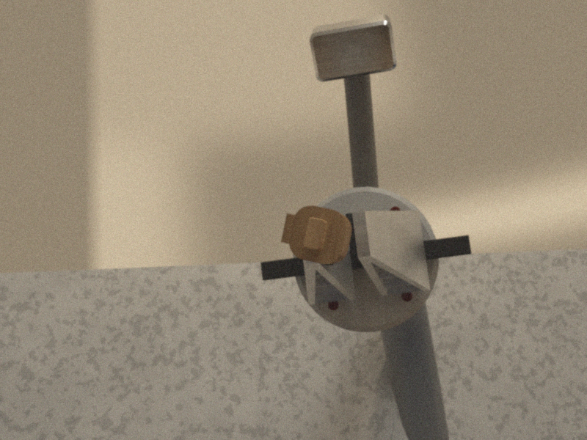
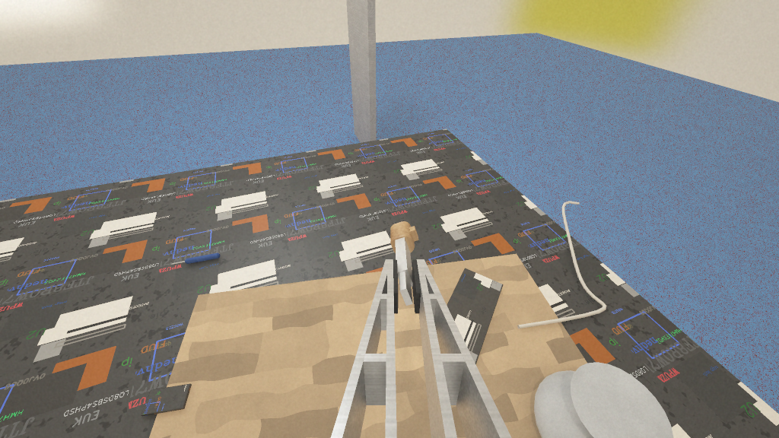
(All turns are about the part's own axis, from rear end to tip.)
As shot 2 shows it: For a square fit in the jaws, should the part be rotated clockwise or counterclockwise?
clockwise
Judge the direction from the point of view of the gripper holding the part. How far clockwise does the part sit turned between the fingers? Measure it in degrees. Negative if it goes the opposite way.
-19
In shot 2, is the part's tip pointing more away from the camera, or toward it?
away
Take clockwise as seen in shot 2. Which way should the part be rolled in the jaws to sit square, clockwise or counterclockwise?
clockwise
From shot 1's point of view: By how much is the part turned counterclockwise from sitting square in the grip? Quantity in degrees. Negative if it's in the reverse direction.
-19
